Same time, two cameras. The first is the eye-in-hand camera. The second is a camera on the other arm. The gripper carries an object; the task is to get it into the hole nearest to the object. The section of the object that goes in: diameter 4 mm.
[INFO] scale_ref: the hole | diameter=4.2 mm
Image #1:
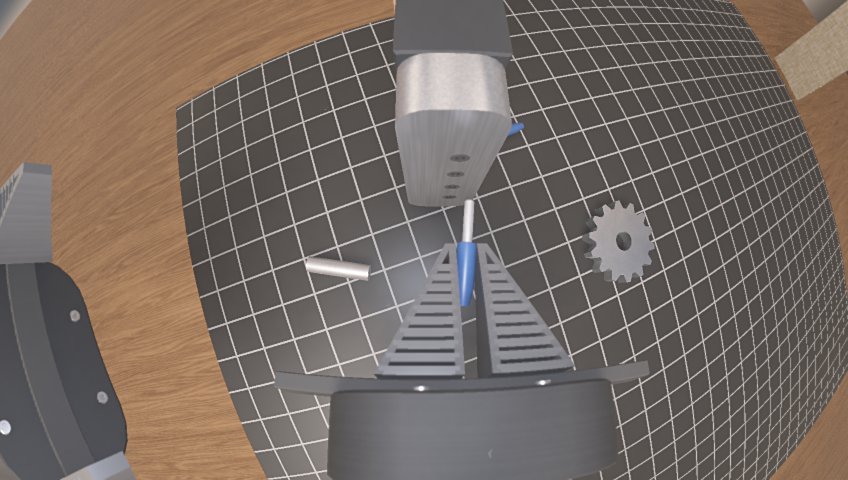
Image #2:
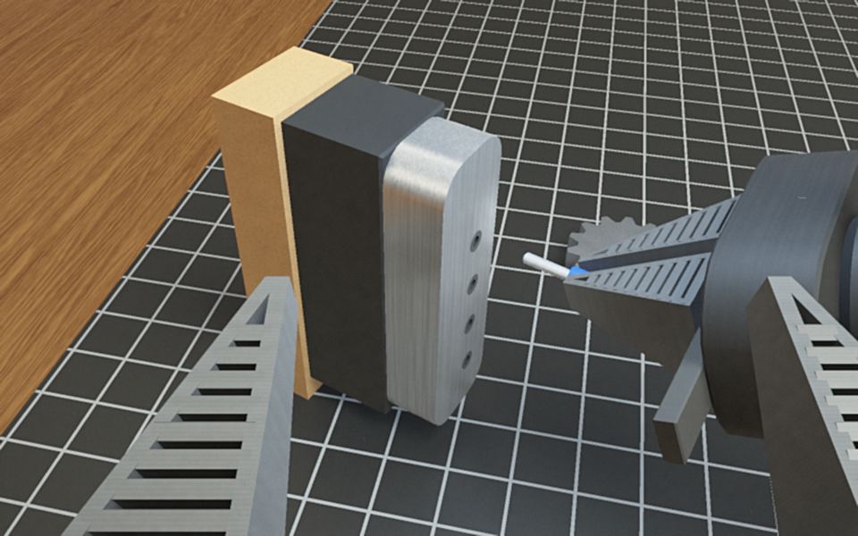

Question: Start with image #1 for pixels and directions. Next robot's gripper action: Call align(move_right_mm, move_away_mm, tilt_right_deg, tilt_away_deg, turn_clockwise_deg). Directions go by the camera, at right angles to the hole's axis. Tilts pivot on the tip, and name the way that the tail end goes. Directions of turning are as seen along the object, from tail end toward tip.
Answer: align(-3.2, -2.3, 5, 3, 0)
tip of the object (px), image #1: (469, 200)
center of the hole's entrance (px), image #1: (460, 158)
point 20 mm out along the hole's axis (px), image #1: (461, 204)
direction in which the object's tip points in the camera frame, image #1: [0.09, -0.98, 0.17]
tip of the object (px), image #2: (524, 257)
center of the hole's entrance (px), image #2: (475, 241)
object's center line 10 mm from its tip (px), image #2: (550, 267)
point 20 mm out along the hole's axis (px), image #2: (526, 260)
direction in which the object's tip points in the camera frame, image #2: [-0.81, -0.37, 0.46]
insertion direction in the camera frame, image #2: [-0.86, -0.35, 0.38]
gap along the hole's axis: 17.8 mm
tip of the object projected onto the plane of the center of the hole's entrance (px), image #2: (480, 240)
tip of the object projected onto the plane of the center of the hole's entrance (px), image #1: (467, 159)
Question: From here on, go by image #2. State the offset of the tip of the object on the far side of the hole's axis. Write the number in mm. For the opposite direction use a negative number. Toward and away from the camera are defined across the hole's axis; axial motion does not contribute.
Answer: 3.9
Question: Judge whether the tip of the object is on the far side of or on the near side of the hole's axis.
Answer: far side
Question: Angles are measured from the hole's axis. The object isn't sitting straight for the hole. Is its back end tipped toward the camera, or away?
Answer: Toward
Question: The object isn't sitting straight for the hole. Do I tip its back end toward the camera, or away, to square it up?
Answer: Away
